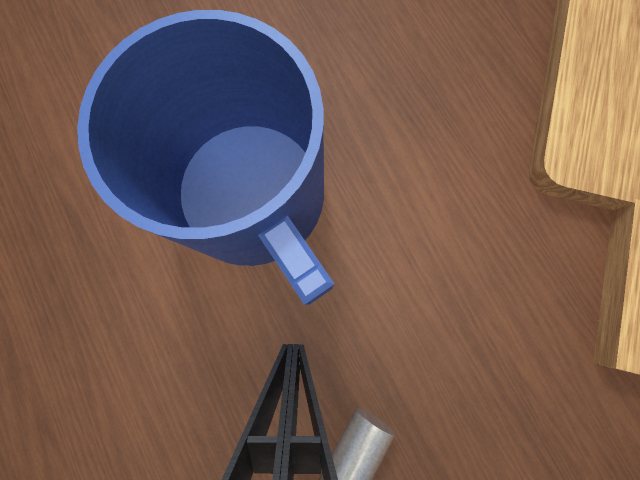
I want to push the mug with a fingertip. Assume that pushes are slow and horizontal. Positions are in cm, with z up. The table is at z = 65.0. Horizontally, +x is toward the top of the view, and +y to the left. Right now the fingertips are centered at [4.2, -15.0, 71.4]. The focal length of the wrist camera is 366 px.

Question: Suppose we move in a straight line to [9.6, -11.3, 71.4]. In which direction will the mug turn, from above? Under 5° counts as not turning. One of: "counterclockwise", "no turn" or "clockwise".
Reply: clockwise

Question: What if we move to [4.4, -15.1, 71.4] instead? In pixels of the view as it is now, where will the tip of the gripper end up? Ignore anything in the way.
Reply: [295, 351]

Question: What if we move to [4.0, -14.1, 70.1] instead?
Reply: [271, 358]
